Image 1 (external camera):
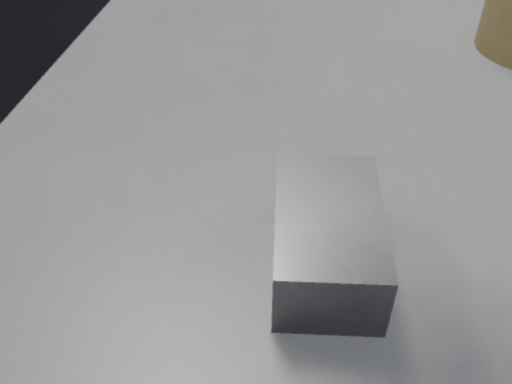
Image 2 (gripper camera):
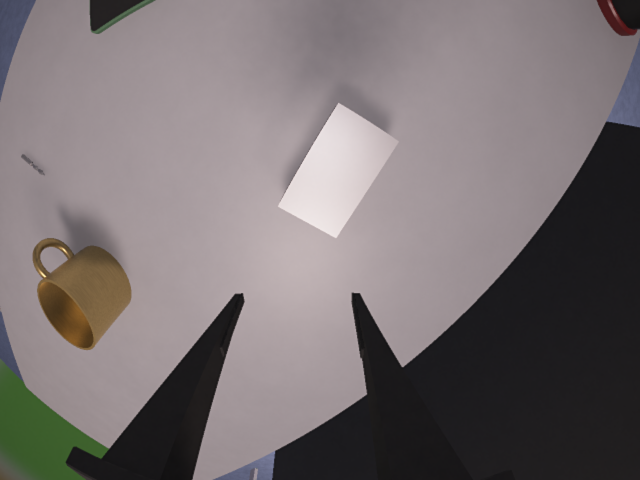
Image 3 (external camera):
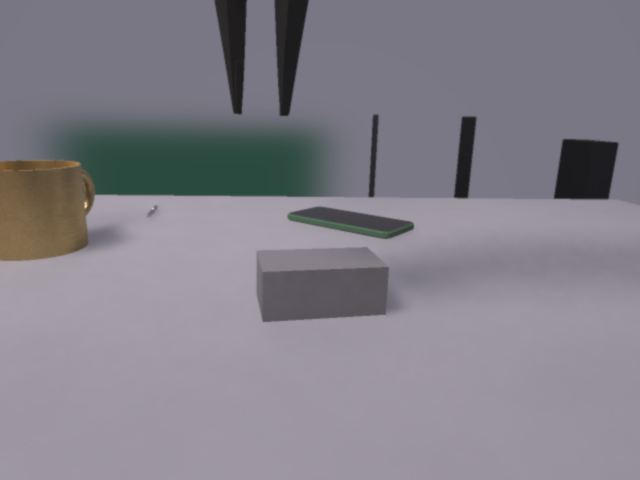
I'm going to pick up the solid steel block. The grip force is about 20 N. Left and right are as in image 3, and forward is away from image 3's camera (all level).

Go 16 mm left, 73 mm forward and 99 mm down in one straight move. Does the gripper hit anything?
No
